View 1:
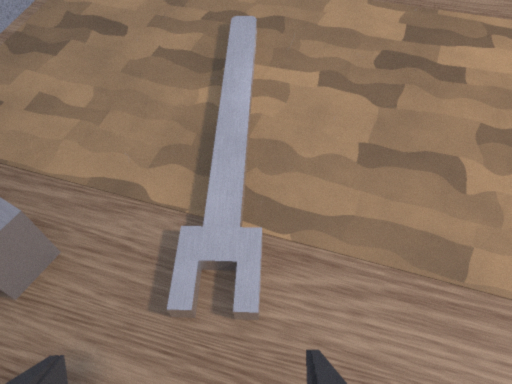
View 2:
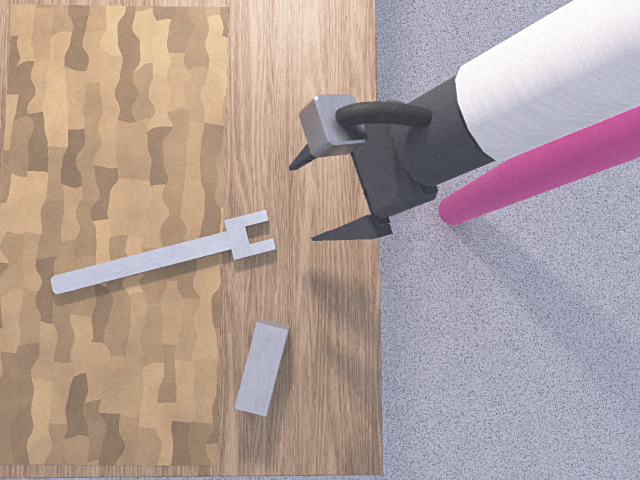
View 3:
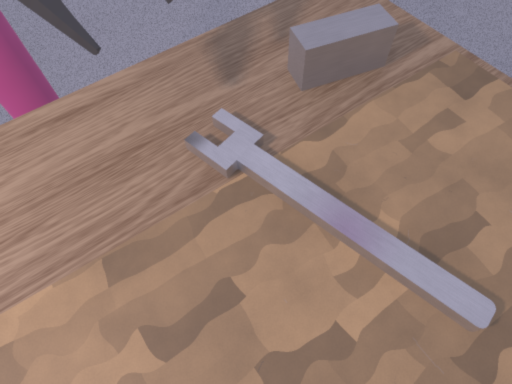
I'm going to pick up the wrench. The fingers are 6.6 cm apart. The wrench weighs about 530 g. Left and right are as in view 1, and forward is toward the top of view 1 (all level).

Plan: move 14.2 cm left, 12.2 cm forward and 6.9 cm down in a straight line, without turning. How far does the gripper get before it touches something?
About 11.9 cm
